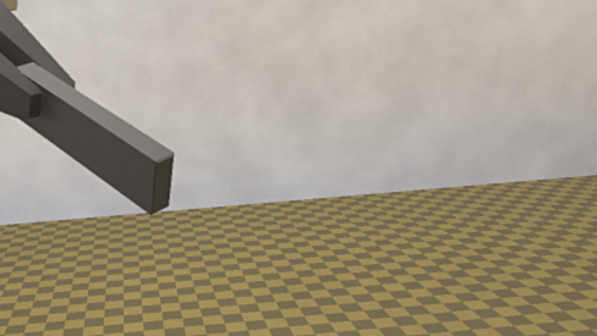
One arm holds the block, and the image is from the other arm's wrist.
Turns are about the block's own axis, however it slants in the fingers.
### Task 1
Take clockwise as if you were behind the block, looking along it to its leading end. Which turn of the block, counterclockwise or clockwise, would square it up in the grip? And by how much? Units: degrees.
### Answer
9 deg counterclockwise
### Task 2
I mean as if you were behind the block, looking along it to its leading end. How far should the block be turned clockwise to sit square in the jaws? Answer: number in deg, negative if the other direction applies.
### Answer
-9
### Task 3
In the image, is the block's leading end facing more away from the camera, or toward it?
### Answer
Toward
